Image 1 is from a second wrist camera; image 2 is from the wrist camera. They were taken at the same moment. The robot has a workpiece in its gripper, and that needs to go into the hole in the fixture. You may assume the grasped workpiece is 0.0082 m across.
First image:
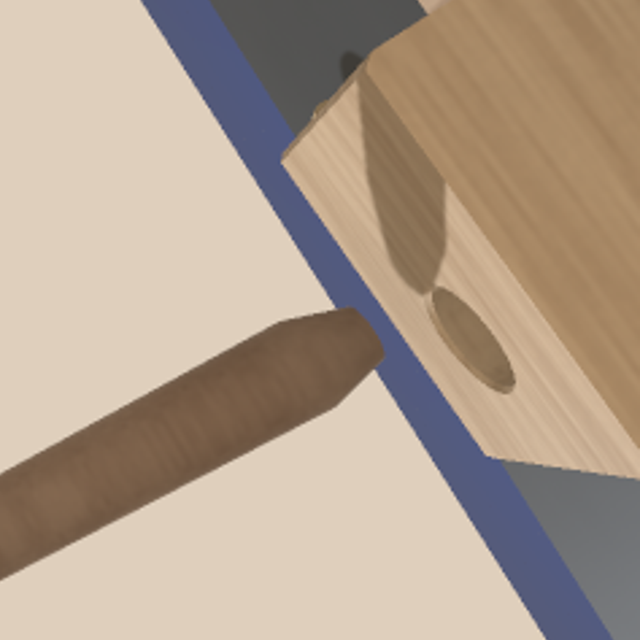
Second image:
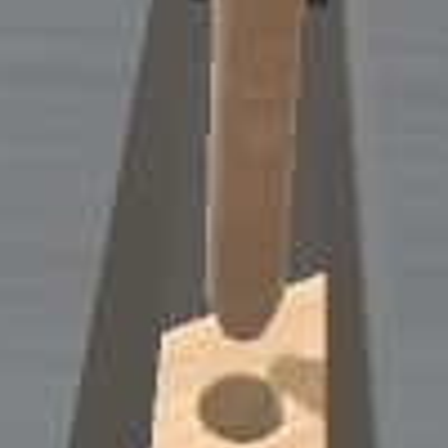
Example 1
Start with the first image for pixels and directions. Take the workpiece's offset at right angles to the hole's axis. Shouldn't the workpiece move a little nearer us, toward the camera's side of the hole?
Yes

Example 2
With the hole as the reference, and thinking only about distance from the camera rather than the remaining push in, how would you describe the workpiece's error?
Further from the camera than the target

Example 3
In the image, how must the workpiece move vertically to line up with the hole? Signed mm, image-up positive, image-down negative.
-4.1 mm

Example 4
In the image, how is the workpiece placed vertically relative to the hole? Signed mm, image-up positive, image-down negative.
+4.1 mm

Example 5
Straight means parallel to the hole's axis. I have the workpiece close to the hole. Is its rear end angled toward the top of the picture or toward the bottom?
Top
